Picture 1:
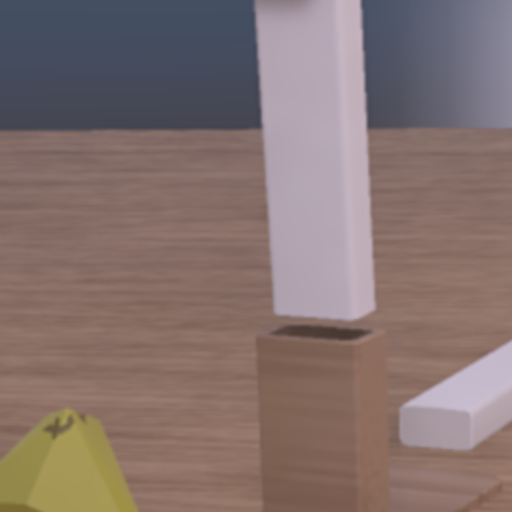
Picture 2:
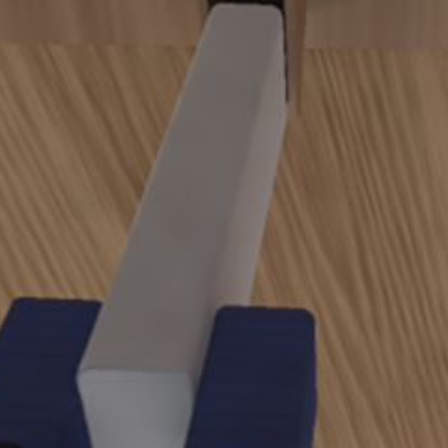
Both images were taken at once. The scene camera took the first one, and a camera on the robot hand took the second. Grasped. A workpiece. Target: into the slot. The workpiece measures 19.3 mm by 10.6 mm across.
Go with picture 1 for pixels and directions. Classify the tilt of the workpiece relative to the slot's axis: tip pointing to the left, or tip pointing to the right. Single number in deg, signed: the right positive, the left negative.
1

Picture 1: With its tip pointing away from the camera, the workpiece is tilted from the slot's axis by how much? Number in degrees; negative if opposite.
3

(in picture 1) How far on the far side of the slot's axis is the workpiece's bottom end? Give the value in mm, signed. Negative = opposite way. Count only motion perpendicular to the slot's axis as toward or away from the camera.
0

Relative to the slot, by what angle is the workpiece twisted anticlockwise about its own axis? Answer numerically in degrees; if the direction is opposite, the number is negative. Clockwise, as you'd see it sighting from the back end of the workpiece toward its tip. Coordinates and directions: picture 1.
0
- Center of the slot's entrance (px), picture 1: (321, 332)
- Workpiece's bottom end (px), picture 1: (324, 312)
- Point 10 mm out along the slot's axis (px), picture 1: (319, 284)
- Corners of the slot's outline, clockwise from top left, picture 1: (264, 334), (291, 324), (377, 330), (352, 341)
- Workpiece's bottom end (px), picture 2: (249, 67)
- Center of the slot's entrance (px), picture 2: (249, 50)
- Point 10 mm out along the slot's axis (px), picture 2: (244, 80)
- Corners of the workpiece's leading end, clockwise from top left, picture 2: (209, 2), (282, 5), (287, 127), (219, 125)
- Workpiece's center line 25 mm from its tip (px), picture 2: (226, 150)
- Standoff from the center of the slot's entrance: 4 mm
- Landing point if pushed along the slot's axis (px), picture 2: (251, 55)
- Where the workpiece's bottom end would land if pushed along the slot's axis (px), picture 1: (325, 332)
